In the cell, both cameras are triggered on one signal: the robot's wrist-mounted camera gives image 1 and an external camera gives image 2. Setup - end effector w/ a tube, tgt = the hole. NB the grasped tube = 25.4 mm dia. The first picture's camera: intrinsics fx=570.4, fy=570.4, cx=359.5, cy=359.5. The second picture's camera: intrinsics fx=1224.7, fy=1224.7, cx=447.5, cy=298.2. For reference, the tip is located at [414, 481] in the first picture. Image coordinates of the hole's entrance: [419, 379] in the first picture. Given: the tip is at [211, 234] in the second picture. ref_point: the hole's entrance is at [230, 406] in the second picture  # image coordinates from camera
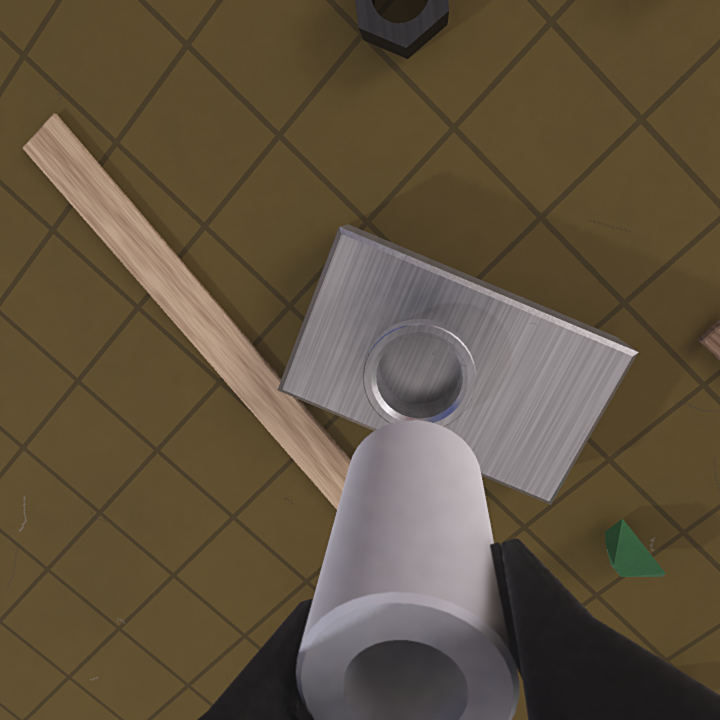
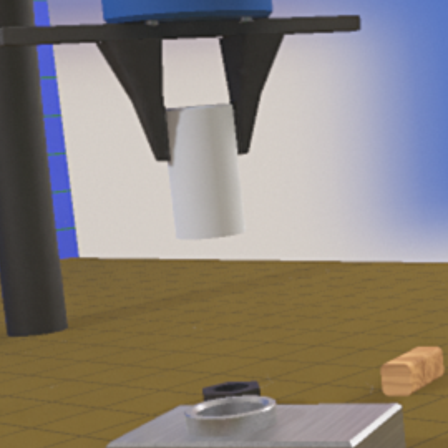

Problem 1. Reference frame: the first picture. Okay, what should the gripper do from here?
Tilt the tube's tail end 2 degrees towards the camera, pivoting on its tip. Then guide it straight in.

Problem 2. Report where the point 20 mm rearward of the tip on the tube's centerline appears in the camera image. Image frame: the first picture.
[411, 545]

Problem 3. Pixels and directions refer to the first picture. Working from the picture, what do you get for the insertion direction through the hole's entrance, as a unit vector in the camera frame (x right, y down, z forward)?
[0.11, -0.27, 0.96]

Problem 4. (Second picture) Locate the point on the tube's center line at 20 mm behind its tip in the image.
[205, 180]

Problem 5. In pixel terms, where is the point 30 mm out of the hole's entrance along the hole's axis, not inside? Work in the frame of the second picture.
[221, 328]

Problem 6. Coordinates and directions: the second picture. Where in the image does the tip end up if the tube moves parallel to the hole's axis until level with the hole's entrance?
[229, 406]

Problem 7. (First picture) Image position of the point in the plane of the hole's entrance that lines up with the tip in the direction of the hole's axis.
[418, 379]

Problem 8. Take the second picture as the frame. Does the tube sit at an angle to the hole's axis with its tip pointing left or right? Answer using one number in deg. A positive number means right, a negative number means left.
0

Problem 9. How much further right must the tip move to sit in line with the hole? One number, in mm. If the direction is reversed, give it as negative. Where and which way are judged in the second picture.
0.2
